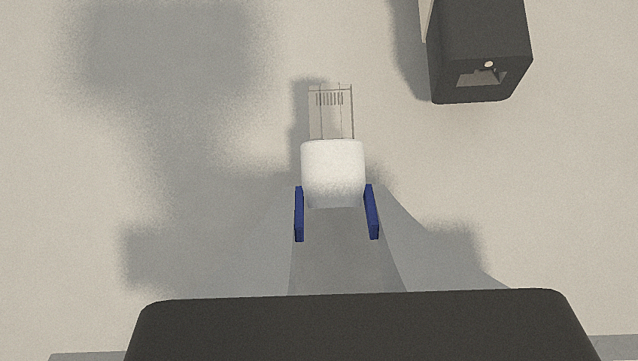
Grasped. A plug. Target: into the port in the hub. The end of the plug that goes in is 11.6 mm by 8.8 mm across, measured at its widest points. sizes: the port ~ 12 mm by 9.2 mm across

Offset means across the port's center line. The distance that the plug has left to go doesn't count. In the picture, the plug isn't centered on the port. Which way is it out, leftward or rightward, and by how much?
Leftward, 40 mm
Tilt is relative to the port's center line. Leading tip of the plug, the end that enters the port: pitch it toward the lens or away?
Away
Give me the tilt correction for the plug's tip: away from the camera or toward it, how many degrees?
Away from the camera, 12.5°
